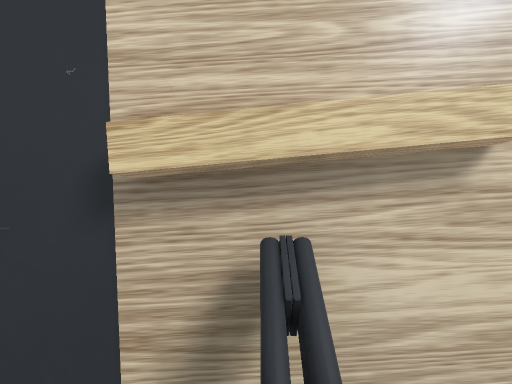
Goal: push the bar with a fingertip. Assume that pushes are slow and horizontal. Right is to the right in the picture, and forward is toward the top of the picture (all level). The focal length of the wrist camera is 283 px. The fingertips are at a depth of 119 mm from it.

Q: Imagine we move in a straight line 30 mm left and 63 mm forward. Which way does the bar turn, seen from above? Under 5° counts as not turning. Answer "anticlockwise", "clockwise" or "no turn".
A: clockwise

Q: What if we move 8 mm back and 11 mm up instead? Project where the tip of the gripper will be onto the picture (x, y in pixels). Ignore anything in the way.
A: [287, 279]

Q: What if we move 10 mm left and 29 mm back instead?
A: [259, 322]

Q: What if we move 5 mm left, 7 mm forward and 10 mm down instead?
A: [272, 235]
